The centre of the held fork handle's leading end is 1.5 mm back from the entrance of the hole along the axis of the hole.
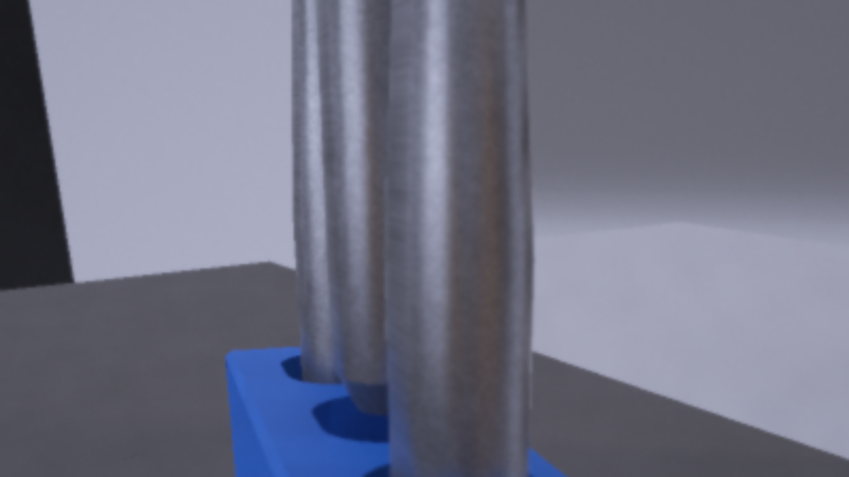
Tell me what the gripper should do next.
It's lined up and straight, so guide it straight in.

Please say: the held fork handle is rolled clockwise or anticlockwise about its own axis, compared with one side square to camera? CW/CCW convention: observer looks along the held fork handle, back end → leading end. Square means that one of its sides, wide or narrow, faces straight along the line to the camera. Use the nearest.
anticlockwise
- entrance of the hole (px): [386, 415]
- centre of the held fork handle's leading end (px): [383, 403]
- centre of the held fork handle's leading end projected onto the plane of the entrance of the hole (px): [383, 417]
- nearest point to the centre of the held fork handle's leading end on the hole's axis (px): [386, 402]
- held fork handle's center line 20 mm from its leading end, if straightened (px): [377, 212]
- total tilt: 0.2°
